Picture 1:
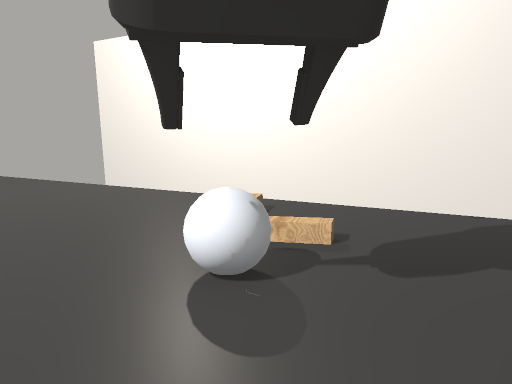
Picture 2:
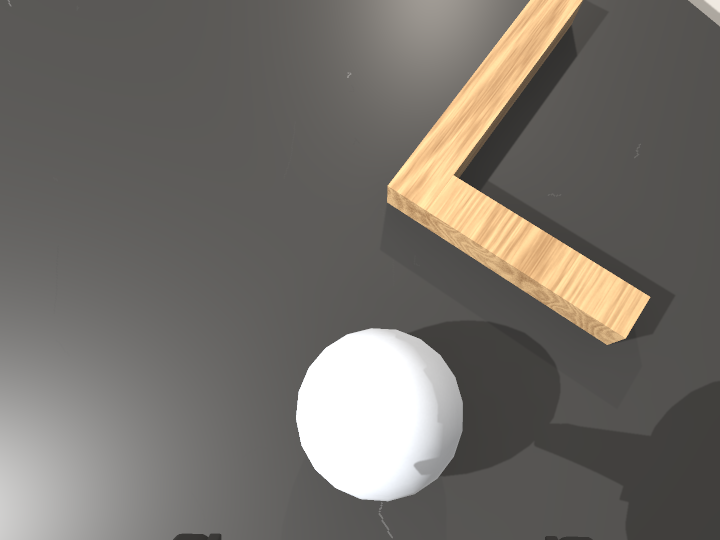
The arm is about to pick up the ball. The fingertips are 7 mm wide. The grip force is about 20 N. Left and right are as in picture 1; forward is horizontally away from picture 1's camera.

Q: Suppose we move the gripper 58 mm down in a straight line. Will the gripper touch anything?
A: No.
